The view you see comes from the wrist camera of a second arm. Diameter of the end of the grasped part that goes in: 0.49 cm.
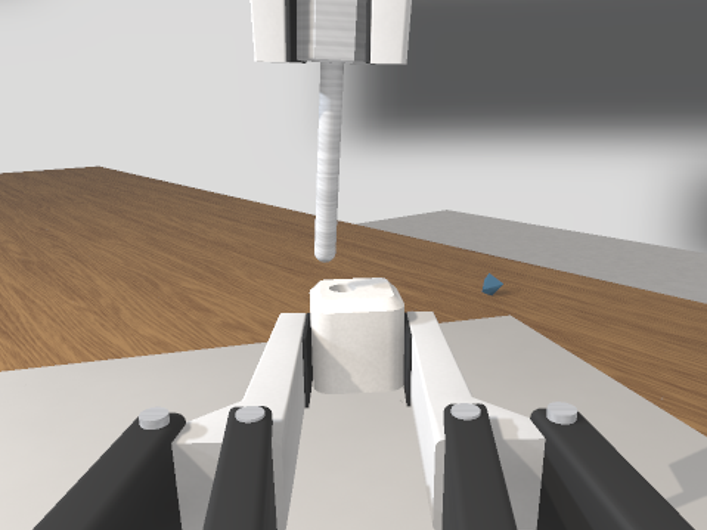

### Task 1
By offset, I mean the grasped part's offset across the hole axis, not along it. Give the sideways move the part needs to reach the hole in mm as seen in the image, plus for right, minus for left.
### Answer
+4.1 mm

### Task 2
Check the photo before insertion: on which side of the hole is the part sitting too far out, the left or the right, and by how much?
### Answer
The left, 4.1 mm

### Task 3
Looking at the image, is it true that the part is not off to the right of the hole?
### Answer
Yes

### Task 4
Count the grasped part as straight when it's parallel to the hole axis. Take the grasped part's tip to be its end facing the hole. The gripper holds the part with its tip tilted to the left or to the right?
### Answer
The tip is tilted to the left.
